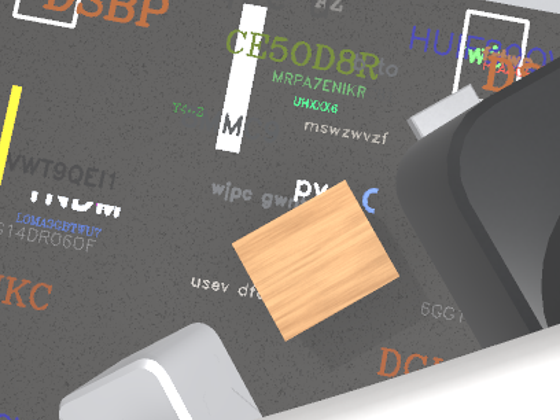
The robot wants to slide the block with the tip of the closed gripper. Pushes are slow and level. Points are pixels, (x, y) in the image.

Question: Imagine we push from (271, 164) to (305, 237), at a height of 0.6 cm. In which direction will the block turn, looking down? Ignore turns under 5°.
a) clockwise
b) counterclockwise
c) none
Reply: c
